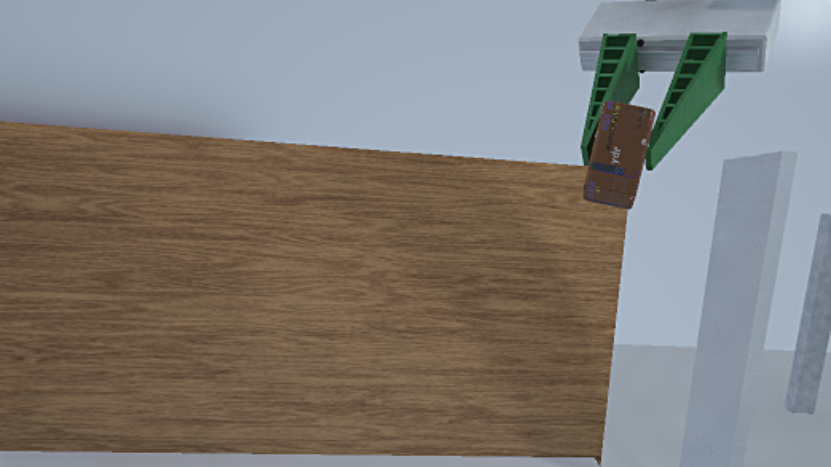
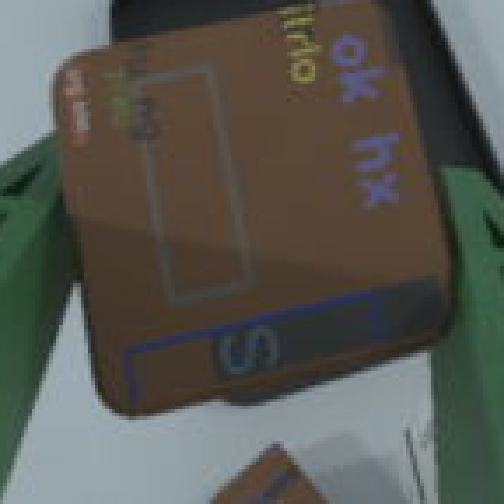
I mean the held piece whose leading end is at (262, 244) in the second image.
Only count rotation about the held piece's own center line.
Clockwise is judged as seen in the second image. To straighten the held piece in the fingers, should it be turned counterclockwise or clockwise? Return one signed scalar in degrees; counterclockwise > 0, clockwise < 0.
-19
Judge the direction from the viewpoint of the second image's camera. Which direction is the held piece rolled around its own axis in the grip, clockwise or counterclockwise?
Counterclockwise
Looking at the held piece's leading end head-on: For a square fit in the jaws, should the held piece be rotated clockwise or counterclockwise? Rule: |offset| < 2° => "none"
Counterclockwise
